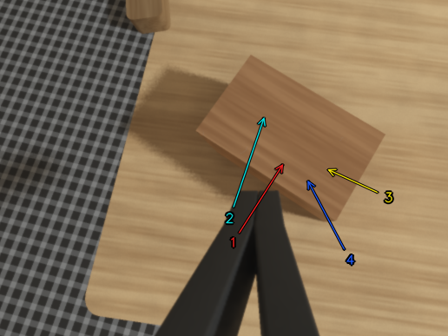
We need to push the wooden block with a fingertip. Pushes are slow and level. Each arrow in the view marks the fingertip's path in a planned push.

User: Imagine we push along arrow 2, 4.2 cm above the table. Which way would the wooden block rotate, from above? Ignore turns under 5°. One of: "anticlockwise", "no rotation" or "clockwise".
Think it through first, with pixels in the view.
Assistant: The push goes from (233, 207) to (263, 118).
In the view, it goes mostly up.
The center of mass is at (290, 144).
The push's line passes left of the center of mass.
Pushing up, left of the center of mass, turns it clockwise.
Answer: clockwise
